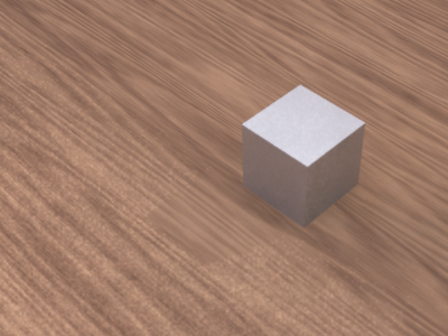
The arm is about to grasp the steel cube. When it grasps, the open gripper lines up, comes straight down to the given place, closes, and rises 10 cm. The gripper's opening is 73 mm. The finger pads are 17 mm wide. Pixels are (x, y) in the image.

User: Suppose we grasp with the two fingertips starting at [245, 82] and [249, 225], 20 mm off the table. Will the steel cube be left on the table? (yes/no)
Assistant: yes
